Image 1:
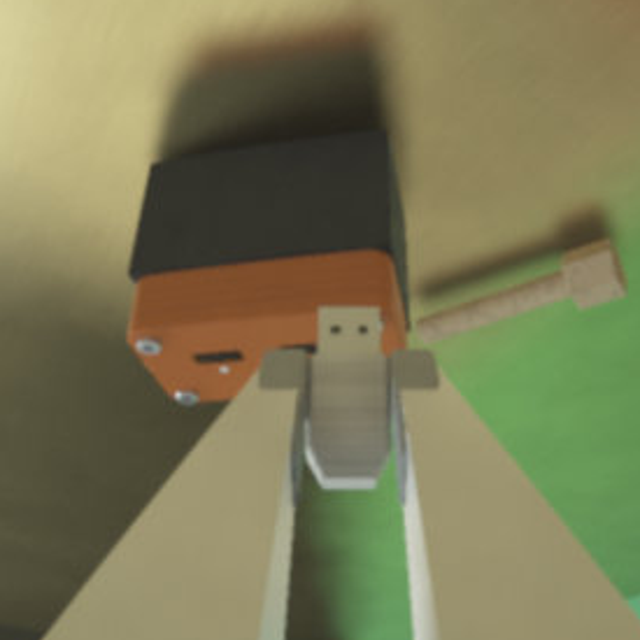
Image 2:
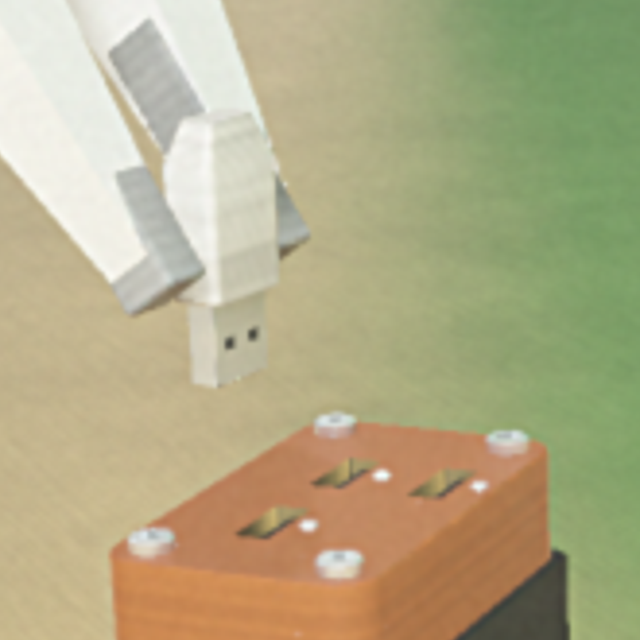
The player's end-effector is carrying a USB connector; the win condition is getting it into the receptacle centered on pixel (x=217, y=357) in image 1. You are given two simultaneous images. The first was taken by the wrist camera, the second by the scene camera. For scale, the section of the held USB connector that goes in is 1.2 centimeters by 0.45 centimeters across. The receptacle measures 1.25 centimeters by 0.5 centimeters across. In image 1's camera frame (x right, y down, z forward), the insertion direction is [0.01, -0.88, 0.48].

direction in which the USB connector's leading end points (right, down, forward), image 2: [0.03, 0.94, 0.34]
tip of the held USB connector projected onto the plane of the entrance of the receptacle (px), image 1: (349, 283)
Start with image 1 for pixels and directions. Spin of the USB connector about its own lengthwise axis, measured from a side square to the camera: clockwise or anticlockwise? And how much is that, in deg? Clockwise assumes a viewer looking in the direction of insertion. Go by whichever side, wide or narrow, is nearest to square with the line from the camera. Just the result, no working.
0 degrees
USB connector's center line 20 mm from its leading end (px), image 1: (349, 400)
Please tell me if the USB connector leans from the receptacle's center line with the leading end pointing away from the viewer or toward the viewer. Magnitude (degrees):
0 degrees
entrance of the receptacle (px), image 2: (272, 522)
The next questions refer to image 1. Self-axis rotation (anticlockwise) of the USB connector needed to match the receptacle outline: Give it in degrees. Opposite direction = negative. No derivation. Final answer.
10
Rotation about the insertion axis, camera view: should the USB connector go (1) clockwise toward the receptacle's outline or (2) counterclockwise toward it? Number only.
2
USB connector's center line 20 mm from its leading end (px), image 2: (223, 236)
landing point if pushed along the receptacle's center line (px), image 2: (233, 425)
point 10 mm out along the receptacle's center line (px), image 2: (268, 447)
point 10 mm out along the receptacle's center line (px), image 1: (214, 394)
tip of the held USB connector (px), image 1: (349, 312)
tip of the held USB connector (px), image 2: (231, 376)
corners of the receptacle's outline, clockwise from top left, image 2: (232, 535), (276, 505), (311, 509), (267, 539)
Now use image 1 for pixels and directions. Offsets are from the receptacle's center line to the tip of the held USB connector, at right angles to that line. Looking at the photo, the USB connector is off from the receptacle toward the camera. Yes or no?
Yes
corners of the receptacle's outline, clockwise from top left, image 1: (190, 354), (239, 350), (245, 360), (197, 364)
